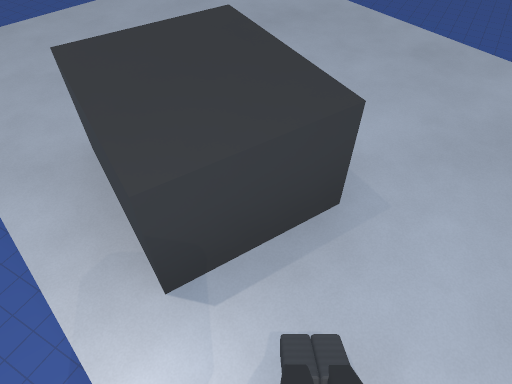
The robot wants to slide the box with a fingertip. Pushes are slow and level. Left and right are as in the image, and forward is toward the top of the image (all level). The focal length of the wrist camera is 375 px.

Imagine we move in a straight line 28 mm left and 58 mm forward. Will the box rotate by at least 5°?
No
